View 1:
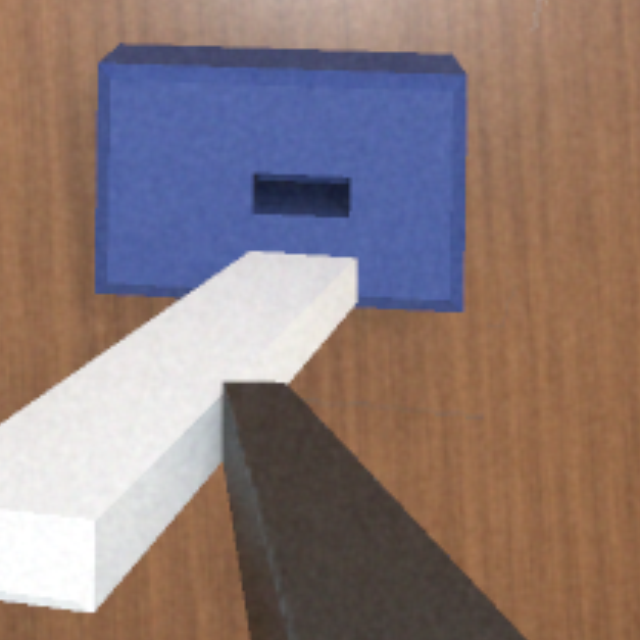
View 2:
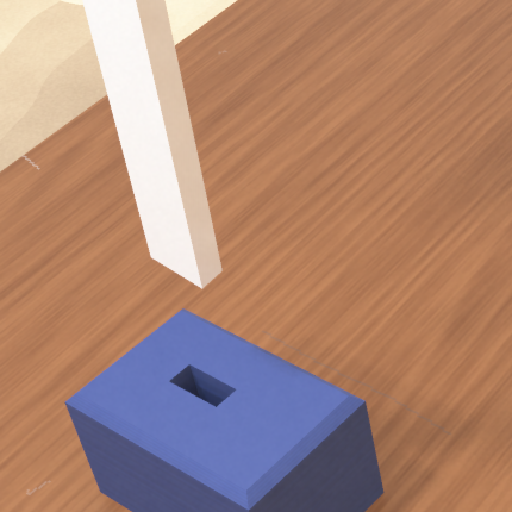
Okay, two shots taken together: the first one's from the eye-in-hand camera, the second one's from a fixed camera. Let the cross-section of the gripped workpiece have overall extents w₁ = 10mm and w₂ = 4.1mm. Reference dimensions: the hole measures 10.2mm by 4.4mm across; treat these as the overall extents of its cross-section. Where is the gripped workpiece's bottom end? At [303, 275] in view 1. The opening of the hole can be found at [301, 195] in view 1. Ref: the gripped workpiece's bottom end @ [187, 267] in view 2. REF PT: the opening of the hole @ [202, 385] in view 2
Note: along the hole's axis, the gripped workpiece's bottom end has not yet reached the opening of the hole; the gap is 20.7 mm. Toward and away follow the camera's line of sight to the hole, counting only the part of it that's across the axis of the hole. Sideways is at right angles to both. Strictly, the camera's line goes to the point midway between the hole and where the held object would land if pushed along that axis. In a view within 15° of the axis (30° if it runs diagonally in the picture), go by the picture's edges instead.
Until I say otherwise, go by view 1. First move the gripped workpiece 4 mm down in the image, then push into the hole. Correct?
Not yet. That move goes the wrong way. Swing the gripped workpiece's tail end 9° right and 4° down in the image, pivoting on its leading end. Move the gripped workpiece 4 mm up in the image. Then push it straight in.
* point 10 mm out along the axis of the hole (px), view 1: [300, 214]
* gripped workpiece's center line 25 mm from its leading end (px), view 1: [251, 323]
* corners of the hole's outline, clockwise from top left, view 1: [253, 173], [350, 177], [349, 218], [252, 213]
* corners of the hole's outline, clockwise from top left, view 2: [168, 381], [189, 364], [236, 389], [216, 407]
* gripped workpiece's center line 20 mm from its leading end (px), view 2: [163, 168]
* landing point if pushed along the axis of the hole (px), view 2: [217, 369]
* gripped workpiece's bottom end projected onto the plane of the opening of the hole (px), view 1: [305, 230]
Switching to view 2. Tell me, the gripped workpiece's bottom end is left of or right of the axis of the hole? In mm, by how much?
3 mm right
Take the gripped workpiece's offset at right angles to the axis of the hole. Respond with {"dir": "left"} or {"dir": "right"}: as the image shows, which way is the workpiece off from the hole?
{"dir": "right"}
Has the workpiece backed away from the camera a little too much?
Yes
